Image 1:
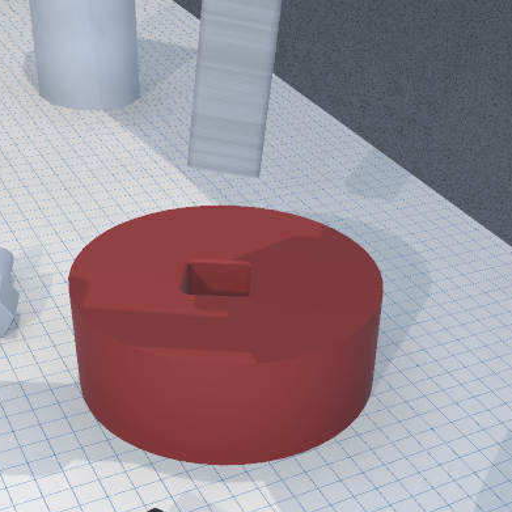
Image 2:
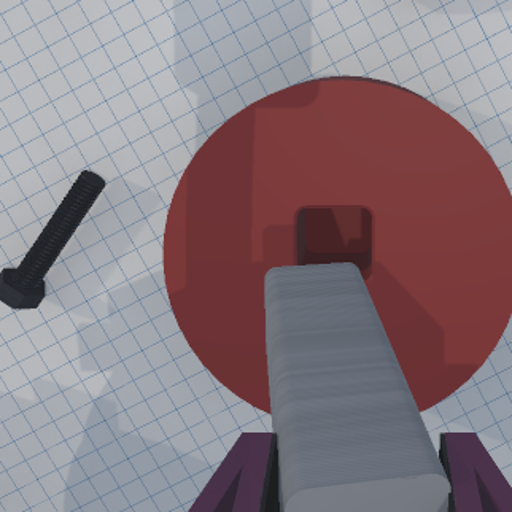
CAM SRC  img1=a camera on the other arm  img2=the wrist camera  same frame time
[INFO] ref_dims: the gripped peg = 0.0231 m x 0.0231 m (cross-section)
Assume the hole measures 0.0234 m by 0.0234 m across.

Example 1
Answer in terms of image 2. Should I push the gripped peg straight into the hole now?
No. Tilt the gripped peg's back end 11 degrees left and 4 degrees towards the camera, pivoting on its tip. Move the gripped peg 2.7 mm right and 3.5 mm towards the camera. Then guide it straight in.
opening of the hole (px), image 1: [217, 277]
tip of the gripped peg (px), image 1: [224, 164]
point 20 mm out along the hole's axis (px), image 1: [217, 227]
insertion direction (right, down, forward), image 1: [-0.11, 0.81, 0.58]
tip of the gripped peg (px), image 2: [312, 308]
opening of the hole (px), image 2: [334, 245]
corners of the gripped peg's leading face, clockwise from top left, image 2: [264, 267], [359, 261], [358, 347], [266, 355]
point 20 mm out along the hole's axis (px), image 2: [331, 265]
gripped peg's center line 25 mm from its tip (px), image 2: [325, 363]
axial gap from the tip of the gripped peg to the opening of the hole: 45.2 mm
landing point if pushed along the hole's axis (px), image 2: [323, 254]
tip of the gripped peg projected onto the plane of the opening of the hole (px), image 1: [225, 282]
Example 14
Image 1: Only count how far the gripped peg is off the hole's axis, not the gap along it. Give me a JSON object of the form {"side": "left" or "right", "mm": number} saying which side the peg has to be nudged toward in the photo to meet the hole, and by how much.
{"side": "left", "mm": 2.7}
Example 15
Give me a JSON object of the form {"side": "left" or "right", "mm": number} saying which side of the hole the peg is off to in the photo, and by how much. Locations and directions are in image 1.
{"side": "right", "mm": 2.7}
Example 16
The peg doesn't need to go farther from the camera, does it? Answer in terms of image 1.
Yes, it does.
